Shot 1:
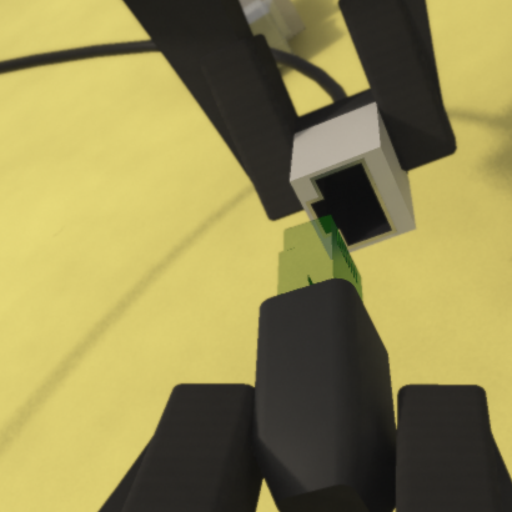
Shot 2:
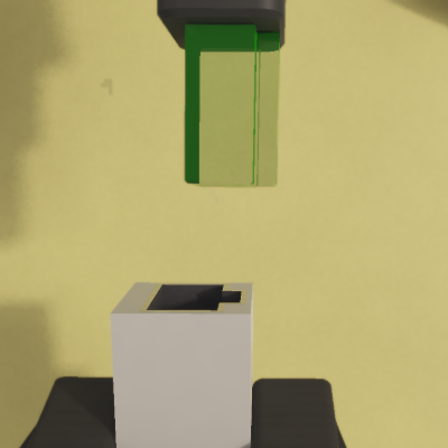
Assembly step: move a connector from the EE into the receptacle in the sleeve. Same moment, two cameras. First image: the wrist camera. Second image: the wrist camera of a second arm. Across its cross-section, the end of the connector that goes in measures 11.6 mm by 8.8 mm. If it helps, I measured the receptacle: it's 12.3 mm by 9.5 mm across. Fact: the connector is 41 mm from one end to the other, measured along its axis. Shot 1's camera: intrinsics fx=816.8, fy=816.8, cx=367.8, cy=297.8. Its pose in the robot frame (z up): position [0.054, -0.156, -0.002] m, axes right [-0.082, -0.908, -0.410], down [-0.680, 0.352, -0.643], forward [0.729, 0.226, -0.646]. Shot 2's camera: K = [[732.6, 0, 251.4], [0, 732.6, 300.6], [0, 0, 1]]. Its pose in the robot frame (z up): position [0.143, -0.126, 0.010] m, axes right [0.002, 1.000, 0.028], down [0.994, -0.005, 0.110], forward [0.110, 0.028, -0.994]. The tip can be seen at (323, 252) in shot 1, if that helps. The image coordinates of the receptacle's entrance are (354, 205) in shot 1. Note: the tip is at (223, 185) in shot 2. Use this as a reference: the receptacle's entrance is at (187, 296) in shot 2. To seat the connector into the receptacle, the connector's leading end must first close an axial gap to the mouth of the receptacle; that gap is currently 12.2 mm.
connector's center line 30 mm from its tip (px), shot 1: (328, 428)
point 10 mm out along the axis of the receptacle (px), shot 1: (355, 242)
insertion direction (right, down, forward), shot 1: [-0.03, -0.59, 0.81]
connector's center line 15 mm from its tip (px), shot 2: (225, 36)
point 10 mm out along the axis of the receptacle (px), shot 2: (186, 205)
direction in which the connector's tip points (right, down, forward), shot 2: [-0.02, 0.99, 0.13]
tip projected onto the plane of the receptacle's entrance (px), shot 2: (224, 300)
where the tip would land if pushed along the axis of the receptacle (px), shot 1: (324, 207)
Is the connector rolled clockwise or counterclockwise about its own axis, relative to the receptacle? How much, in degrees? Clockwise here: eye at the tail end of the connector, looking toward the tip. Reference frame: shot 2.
clockwise, 2.2 degrees
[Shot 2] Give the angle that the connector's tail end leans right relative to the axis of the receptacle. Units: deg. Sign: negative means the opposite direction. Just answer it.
1.3
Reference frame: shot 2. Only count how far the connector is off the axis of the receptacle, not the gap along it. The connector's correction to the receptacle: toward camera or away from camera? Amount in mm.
Away from camera, 2 mm.
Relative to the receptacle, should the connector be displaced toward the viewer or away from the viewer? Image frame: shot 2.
Away from the viewer
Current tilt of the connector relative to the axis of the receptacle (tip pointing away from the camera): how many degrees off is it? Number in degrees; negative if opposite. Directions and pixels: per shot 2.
-6.4
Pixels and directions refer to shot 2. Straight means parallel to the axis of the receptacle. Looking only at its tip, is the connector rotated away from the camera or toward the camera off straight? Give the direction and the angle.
Toward the camera, 6.4°
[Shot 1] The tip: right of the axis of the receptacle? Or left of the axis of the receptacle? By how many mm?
left, 4 mm
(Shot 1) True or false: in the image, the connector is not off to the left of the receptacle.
False
